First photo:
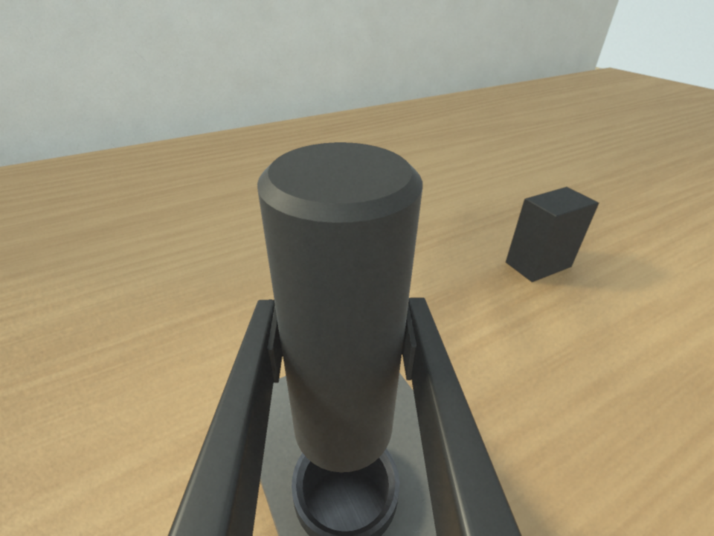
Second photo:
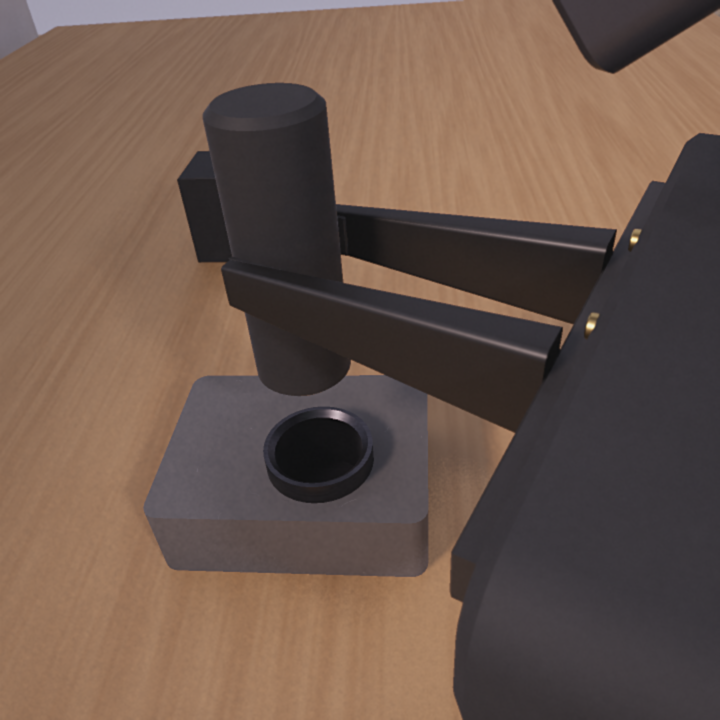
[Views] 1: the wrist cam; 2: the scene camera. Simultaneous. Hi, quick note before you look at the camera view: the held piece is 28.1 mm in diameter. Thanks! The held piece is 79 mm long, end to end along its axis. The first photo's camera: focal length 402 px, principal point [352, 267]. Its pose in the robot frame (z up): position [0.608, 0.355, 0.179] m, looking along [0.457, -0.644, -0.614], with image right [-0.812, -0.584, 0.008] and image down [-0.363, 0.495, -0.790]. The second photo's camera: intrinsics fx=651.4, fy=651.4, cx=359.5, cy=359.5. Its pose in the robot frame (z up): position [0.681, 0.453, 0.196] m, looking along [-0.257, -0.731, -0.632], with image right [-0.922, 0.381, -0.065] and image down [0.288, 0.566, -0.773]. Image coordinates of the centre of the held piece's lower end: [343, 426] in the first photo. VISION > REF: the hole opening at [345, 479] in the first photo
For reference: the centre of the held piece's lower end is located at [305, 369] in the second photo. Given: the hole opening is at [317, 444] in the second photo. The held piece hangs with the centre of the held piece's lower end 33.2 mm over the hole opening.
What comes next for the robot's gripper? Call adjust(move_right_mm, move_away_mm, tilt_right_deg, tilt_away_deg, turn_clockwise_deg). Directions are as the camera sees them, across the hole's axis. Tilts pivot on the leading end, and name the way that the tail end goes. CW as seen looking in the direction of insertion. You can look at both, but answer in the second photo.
adjust(0.4, 0.4, 0, 0, 0)
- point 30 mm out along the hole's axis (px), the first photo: [345, 432]
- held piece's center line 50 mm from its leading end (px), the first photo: [341, 298]
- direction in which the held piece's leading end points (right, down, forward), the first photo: [-0.01, 0.79, 0.61]
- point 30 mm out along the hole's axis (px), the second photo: [307, 376]
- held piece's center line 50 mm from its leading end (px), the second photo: [281, 218]
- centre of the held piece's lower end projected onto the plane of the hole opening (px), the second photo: [316, 445]
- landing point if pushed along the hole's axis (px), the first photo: [344, 479]
